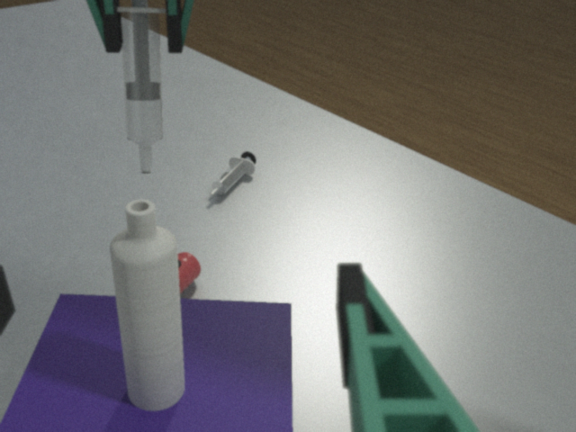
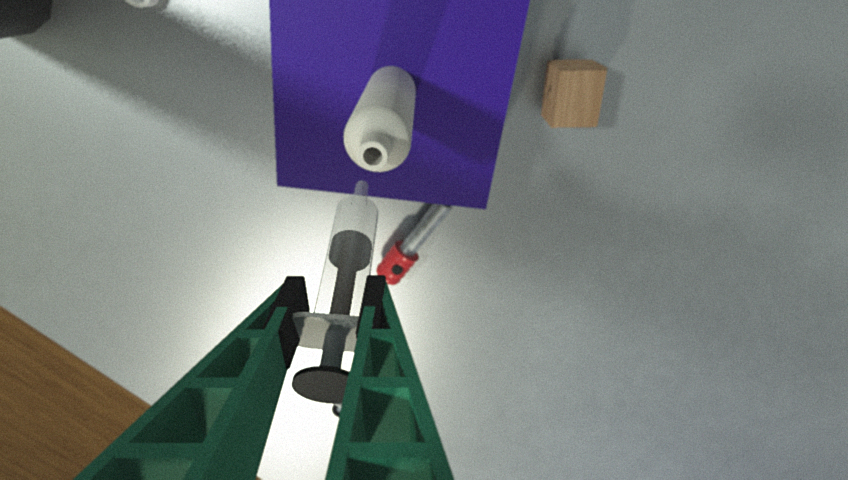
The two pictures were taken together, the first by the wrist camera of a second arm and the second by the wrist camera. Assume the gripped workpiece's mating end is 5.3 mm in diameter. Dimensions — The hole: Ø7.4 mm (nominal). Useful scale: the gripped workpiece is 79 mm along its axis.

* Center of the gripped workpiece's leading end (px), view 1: (146, 172)
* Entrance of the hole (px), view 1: (140, 206)
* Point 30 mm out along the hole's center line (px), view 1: (134, 140)
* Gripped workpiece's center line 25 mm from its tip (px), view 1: (143, 110)
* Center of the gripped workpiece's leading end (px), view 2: (362, 185)
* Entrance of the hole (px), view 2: (372, 156)
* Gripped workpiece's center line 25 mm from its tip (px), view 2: (353, 233)
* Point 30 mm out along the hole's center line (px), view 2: (363, 188)
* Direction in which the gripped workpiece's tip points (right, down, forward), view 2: [0.02, -0.72, 0.70]
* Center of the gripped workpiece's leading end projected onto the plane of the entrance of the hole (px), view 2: (366, 172)
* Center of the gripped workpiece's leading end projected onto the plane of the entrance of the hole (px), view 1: (148, 198)

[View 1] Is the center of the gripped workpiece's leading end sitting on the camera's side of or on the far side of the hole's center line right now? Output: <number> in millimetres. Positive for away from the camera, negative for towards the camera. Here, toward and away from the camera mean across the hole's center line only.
+6.0

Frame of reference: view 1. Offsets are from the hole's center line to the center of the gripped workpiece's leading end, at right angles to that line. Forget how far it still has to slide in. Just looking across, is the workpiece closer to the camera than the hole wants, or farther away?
farther away

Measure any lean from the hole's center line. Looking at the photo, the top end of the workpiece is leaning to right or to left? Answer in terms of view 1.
right

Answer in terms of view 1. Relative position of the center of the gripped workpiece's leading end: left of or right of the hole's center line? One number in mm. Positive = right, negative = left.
+3.6

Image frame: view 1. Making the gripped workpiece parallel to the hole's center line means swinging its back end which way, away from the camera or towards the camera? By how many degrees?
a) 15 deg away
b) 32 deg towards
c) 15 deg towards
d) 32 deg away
c

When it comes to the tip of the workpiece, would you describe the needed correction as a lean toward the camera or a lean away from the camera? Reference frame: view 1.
Away
